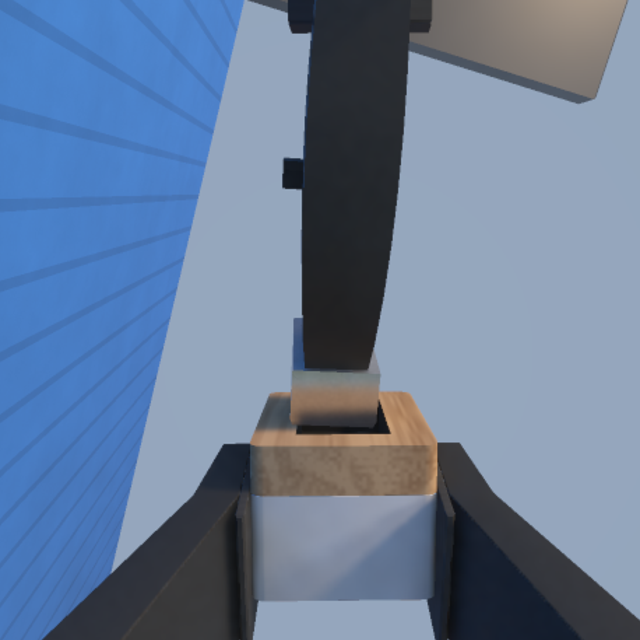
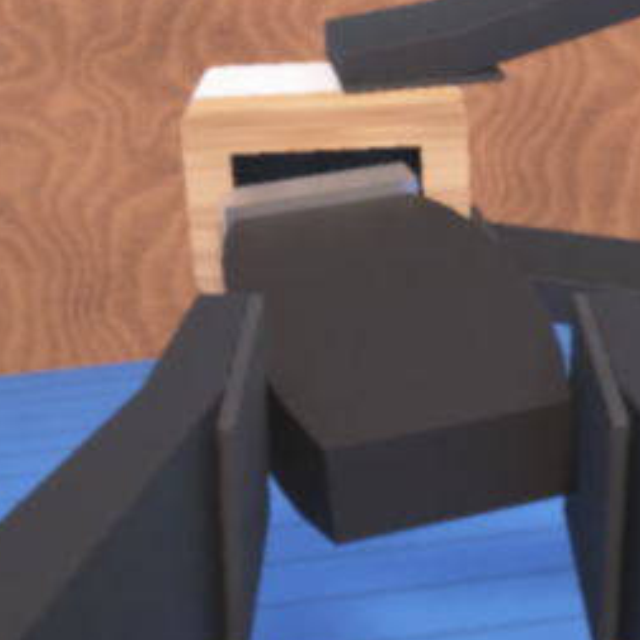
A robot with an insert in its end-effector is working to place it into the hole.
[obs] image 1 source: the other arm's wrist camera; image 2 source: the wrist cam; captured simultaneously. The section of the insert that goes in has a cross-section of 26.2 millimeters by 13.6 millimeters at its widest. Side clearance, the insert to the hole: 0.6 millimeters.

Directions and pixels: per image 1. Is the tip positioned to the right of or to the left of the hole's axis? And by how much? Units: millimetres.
2.1 mm left

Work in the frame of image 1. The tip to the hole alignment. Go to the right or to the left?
right

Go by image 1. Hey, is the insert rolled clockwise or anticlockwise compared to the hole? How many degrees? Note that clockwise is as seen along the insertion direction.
2° anticlockwise

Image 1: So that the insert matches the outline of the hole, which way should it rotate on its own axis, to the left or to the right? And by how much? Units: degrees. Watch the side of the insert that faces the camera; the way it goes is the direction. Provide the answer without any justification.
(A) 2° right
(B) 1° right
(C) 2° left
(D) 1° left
C

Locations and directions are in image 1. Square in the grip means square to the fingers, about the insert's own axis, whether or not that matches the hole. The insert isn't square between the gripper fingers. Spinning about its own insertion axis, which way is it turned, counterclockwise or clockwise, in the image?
counterclockwise

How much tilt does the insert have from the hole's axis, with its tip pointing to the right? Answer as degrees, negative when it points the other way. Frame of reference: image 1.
-4

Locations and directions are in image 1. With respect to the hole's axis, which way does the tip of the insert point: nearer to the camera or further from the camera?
further

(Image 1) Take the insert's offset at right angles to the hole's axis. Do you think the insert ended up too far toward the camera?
No

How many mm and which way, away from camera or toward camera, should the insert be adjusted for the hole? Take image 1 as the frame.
1.7 mm toward the camera.

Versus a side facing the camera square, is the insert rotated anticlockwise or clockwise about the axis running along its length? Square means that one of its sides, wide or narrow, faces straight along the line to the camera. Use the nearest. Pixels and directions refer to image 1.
anticlockwise
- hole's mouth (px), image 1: (341, 414)
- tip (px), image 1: (329, 394)
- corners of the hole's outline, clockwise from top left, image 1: (301, 398), (378, 398), (391, 434), (295, 434)
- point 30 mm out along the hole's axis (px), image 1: (341, 239)
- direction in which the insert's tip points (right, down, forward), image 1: [-0.07, 0.93, 0.35]
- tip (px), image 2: (316, 219)
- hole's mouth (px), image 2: (328, 197)
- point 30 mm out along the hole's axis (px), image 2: (317, 282)
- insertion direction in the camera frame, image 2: [-0.04, -0.29, 0.96]
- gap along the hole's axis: 3.2 mm
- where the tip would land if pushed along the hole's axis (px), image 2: (317, 211)
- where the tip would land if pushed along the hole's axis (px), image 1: (329, 412)
